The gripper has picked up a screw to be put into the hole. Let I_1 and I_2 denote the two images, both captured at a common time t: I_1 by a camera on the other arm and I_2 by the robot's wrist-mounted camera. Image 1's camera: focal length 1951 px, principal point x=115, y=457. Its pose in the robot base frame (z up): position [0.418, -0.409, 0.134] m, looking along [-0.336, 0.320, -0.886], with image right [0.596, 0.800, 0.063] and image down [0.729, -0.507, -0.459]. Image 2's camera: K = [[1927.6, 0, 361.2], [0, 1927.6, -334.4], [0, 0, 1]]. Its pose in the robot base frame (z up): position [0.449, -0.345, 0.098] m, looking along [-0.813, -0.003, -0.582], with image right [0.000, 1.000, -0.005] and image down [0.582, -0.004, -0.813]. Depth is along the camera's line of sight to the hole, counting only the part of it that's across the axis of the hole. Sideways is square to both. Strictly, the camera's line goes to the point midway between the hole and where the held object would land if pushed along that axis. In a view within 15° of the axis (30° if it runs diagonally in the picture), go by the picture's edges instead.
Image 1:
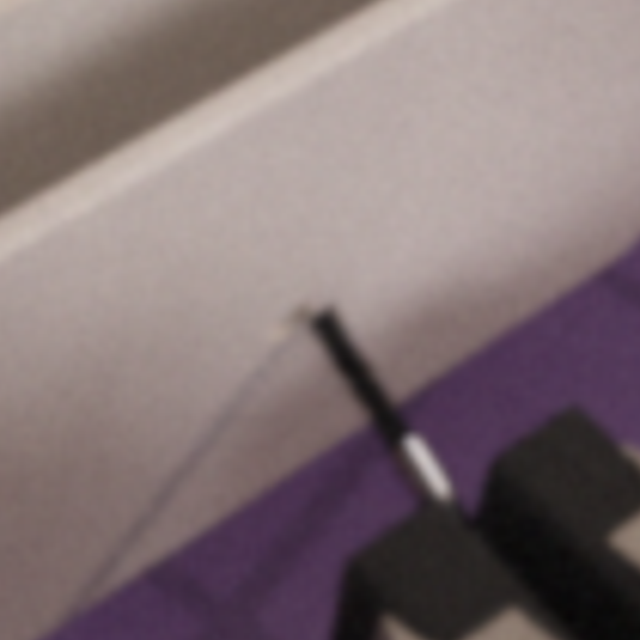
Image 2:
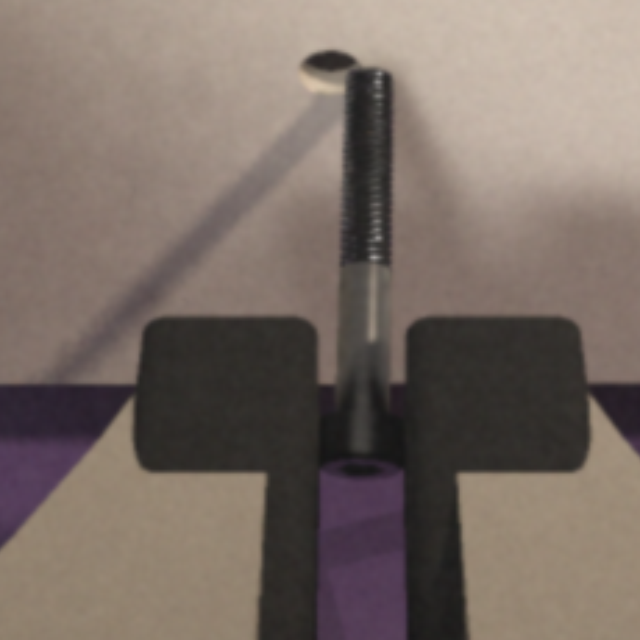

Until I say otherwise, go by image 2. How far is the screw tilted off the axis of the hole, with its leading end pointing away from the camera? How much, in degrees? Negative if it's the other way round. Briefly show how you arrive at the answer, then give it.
If it were straight, the screw would be seen about 48° from end-on
It's seen about 66° from end-on
Its rear end leans 66 - 48 = 18° further from the camera, so its leading end points nearer to the camera
=> -18

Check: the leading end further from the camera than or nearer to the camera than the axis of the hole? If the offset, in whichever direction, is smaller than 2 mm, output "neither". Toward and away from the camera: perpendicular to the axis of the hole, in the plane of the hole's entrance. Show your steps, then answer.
Image 2: leading end at x=369, y=76, hole at x=330, y=73
Image 1: leading end at x=318, y=312, hole at x=289, y=324
Let g be the gap along the axis, d the offset away from image 2's camera, and s the offset to the right in image 2
s ≈ 2.3 mm
In image 2 it looks 0.1 mm out along the axis: 0.74 g + 0.68 d - 0.01 s = 0.1
In image 1 it looks 0.8 mm out along the axis: 0.94 g + 0.29 d + 0.15 s = 0.8
Solving: g = 0.6 mm, d = -0.5 mm
=> neither

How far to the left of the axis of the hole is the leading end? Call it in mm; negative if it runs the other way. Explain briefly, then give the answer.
Leading end at x=369, y=76, hole at x=330, y=73
Gap along the axis ≈ 0.6 mm
Pushed straight in, it lands at x=369, y=68
Its miss has a component of 38.9 px to the right
Scale that way ≈ 16.91 px/mm
Offset = 38.9 / 16.91 = 2.3 mm
=> -2.3
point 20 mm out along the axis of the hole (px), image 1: x=467, y=524
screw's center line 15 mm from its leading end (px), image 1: x=427, y=484
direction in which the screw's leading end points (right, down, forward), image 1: [-0.53, -0.85, 0.05]
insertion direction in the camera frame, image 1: [-0.60, -0.73, 0.34]
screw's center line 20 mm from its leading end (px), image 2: x=361, y=429
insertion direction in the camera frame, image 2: [0.00, -0.58, 0.81]
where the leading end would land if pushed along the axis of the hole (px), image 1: x=314, y=306
